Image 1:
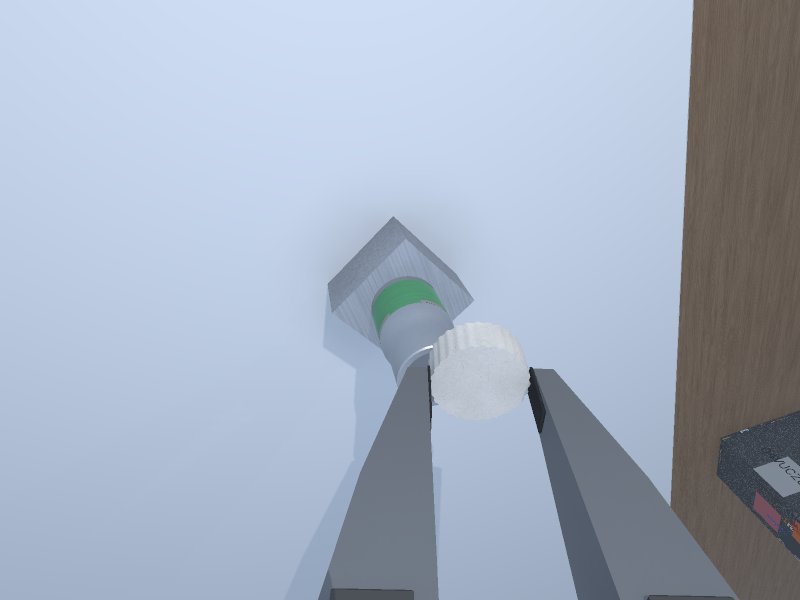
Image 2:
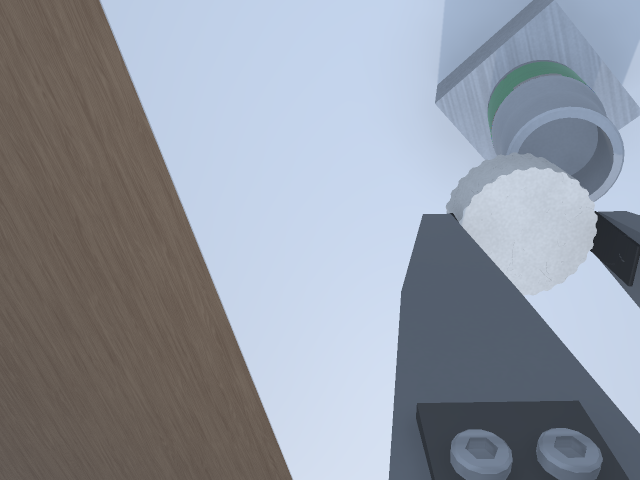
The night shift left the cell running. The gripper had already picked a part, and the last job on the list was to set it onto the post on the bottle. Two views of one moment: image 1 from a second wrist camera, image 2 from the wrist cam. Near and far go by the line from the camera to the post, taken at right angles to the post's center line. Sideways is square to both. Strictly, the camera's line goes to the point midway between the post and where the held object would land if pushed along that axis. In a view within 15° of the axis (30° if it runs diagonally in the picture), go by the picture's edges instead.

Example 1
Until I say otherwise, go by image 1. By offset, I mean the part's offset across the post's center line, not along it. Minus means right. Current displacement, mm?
-17 mm

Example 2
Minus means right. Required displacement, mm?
17 mm

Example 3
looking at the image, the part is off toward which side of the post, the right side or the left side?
the right side

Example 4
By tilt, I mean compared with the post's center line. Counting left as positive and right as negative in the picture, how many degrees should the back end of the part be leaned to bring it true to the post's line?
-13°

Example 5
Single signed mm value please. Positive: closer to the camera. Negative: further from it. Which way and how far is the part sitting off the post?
6

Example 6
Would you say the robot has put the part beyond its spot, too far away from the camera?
No
